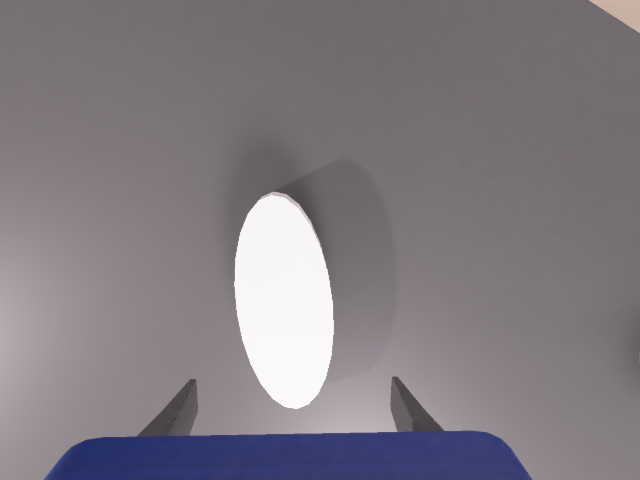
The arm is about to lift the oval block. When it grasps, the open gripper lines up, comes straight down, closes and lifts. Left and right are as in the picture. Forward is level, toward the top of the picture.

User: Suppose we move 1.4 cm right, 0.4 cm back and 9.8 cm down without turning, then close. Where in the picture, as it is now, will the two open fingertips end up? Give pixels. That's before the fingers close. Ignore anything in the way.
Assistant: (257, 310) and (380, 310)

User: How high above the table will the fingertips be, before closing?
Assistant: 1.2 cm

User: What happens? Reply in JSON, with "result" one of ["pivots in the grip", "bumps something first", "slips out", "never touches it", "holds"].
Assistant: {"result": "bumps something first"}
